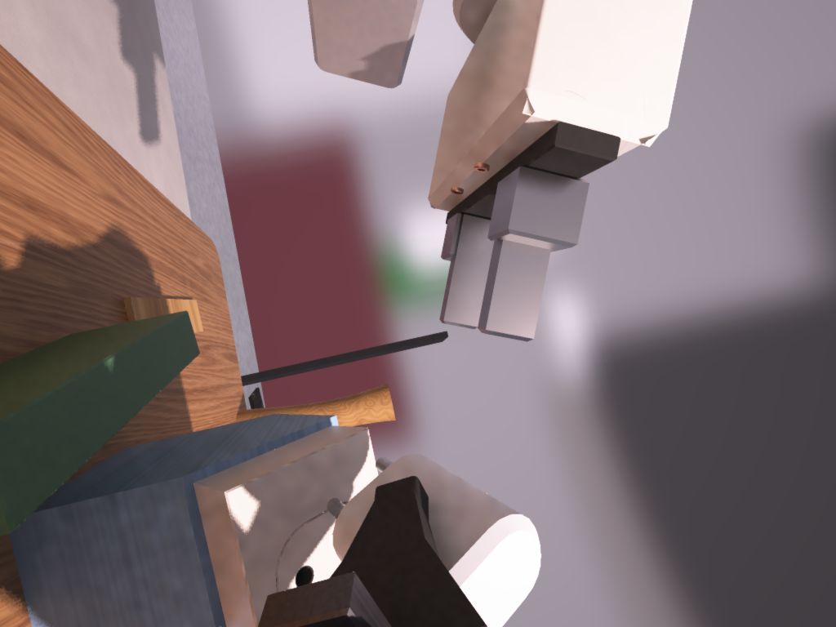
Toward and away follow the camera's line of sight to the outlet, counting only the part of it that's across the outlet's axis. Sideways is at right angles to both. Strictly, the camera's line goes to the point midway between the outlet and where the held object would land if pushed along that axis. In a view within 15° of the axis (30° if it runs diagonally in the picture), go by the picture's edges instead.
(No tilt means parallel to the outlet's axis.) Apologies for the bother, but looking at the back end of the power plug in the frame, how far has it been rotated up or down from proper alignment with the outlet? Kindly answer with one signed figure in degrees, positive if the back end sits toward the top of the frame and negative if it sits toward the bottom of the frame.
-17°
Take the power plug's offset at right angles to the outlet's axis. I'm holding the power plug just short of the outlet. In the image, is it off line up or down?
up
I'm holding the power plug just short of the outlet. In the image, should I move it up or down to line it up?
down
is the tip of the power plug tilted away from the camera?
yes
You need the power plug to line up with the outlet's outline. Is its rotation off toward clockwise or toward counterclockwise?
It's off toward counterclockwise.
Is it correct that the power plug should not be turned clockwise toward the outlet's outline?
No
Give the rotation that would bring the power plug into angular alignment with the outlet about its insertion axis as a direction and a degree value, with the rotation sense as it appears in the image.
clockwise 22 deg
